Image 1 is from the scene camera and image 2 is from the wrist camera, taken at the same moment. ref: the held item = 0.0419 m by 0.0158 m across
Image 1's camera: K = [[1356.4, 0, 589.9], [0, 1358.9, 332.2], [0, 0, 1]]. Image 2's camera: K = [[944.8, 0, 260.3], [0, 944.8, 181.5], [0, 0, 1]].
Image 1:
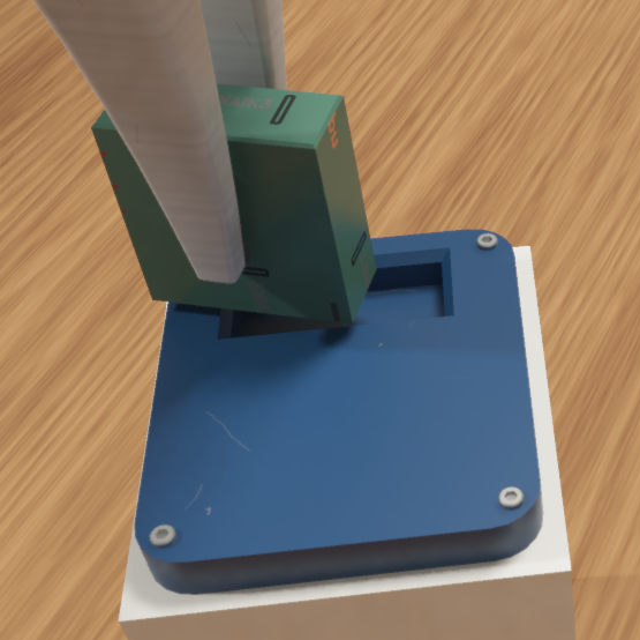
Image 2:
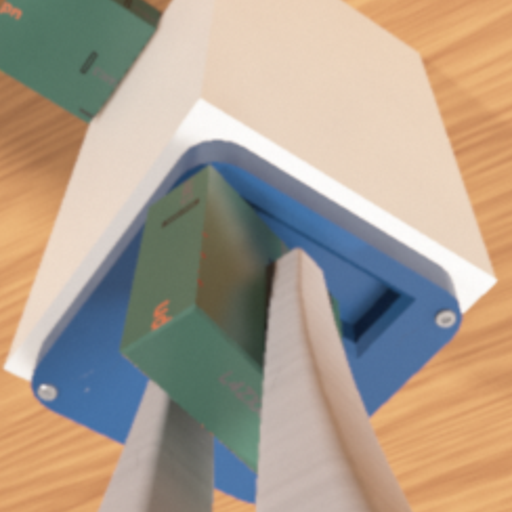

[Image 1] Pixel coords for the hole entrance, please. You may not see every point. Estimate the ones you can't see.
(337,292)
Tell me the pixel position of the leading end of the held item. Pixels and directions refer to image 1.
(265,286)
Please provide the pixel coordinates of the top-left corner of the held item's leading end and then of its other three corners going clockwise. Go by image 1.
(185,252), (373,272), (351,323), (157,300)
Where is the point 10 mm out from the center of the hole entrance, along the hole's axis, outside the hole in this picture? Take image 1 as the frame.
(329,255)
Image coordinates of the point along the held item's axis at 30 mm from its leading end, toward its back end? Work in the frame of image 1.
(234,169)
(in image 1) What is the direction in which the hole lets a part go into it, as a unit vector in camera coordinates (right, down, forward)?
[0.03, 0.70, 0.71]
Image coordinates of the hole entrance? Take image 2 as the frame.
(299,280)
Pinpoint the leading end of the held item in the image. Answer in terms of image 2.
(246,253)
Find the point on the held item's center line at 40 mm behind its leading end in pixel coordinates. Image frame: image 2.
(241,392)
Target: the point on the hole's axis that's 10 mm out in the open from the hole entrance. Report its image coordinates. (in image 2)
(300,310)
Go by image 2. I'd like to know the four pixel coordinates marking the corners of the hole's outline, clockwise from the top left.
(237,203), (403,300), (355,349), (192,259)
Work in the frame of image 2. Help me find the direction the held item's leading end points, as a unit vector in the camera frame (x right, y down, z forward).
[0.01, -0.52, 0.86]
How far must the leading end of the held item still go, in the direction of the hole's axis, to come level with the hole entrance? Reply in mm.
2.6 mm
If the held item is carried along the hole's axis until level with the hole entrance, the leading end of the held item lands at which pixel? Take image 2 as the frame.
(246,246)
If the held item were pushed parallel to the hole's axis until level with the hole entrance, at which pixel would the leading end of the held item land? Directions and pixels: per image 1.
(268,296)
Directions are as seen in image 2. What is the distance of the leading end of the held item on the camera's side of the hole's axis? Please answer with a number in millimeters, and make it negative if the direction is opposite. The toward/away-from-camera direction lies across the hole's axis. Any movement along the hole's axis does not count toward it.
8.7
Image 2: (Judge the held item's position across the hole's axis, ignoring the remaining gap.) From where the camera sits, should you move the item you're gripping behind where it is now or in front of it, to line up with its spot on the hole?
Behind
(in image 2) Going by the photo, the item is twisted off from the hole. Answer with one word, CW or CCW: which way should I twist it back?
CCW
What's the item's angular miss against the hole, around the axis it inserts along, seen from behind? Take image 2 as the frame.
17 degrees clockwise
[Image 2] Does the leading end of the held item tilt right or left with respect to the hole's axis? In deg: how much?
0 degrees
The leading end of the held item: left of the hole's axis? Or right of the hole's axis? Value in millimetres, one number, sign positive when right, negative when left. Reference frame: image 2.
-10.9
